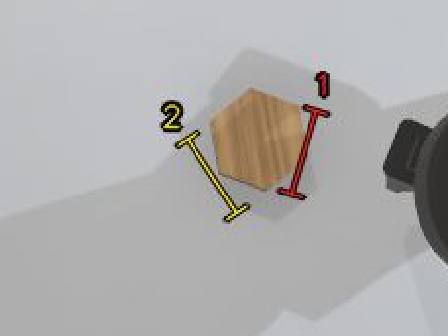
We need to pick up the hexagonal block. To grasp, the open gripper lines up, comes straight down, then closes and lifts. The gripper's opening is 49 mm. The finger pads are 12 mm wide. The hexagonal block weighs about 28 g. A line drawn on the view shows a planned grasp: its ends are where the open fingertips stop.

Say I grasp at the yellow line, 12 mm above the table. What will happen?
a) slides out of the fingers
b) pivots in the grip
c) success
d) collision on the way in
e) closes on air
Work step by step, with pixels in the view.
Open fingertips: [187, 139] and [236, 213]
Way in: clear.
The fingers overlap it by 10 mm from their tips.
They meet a corner or a slope.
That's too steep for friction to hold.
Answer: a
